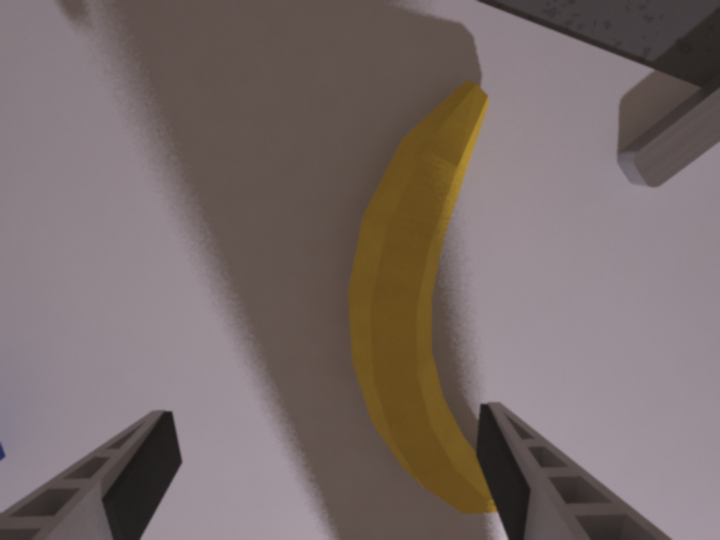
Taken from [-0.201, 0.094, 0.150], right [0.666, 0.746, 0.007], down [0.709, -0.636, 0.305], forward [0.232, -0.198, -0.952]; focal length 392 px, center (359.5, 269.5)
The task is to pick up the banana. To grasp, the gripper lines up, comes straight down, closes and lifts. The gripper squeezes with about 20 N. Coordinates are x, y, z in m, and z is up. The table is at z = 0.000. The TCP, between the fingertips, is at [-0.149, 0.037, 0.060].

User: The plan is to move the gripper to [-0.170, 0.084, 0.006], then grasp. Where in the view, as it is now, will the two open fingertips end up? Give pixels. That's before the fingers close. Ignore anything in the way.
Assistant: [280, 230] and [501, 224]

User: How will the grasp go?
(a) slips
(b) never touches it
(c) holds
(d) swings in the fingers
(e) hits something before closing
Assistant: c

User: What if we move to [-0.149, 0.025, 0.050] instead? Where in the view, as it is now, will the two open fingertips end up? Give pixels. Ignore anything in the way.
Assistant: [167, 434] and [436, 428]

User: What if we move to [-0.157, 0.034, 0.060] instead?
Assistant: [148, 424] and [450, 417]

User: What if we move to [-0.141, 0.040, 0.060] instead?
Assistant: [209, 448] and [504, 441]

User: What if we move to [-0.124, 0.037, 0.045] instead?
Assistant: [258, 452] and [510, 446]

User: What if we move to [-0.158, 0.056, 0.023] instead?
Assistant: [240, 315] and [475, 309]
